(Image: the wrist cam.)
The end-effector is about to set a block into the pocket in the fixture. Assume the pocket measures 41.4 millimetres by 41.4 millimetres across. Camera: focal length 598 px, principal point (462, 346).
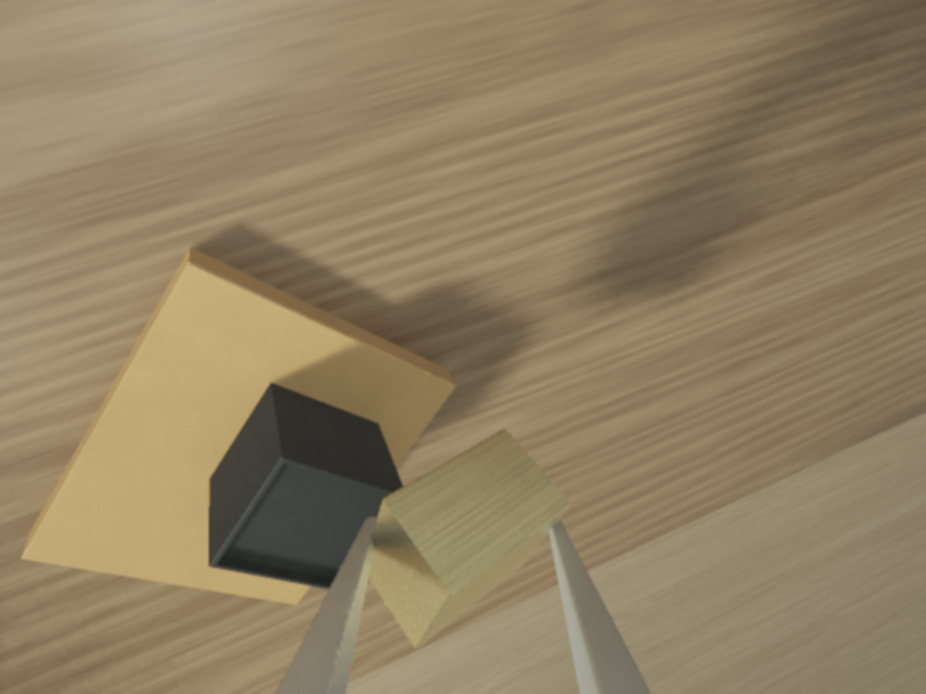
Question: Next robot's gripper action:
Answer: Tilt the block's tail end 17° left and 26° towards the camera, pivoting on its leading end. Twist it 33° clockwise, as seen from its tail end. Move the block 36 mm left and 20 mm away from the camera. Then slide it straight in.
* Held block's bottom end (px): (431, 497)
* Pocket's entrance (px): (311, 530)
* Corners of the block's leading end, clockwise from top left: (383, 498), (502, 429), (466, 497), (362, 564)
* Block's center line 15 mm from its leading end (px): (464, 541)
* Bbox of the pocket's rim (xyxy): [216, 462, 400, 587]
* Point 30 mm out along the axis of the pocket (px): (326, 610)
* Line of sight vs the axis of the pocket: 46°
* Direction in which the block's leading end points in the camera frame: [-0.61, -0.68, 0.41]
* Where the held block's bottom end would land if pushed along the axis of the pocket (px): (409, 447)
